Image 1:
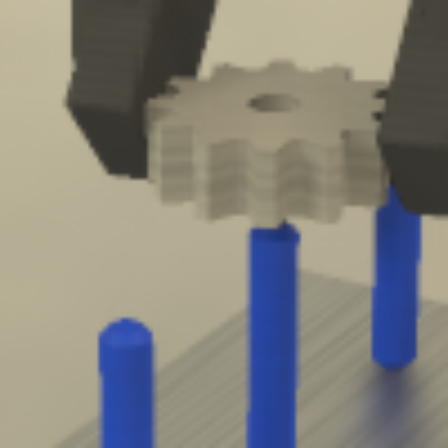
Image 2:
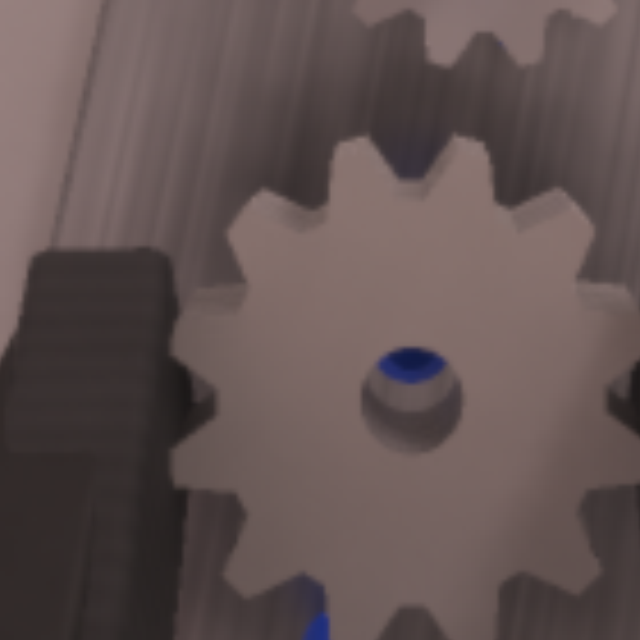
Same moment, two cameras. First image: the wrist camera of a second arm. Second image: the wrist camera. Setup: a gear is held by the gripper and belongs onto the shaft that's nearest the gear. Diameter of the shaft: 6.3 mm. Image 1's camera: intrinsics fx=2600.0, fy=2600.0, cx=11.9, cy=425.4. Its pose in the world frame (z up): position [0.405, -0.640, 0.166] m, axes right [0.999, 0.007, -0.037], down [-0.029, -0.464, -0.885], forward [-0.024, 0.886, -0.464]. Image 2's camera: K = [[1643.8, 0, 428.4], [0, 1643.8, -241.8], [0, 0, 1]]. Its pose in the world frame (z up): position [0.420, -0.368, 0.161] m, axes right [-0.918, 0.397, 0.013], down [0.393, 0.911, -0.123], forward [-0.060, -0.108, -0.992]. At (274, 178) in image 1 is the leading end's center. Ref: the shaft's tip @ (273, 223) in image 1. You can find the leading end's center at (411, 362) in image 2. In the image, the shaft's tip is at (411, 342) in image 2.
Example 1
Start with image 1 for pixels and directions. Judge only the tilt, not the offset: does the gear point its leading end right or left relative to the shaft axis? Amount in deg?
0.1° right
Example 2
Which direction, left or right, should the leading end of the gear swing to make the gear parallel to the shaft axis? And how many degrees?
0.1° left
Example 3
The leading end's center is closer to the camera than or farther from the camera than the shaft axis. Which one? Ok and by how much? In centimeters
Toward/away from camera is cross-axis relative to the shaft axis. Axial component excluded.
0.0 cm
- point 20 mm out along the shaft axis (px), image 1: (275, 70)
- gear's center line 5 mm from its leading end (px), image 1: (274, 140)
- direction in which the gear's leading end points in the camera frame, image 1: [0.04, 0.89, 0.46]
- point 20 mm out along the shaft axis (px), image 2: (411, 419)
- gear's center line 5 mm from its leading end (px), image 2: (411, 381)
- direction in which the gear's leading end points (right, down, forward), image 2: [-0.01, 0.12, 0.99]
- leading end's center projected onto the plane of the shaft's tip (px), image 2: (411, 342)
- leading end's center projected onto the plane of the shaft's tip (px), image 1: (273, 223)
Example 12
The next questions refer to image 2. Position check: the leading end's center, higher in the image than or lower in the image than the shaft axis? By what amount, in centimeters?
0.0 cm
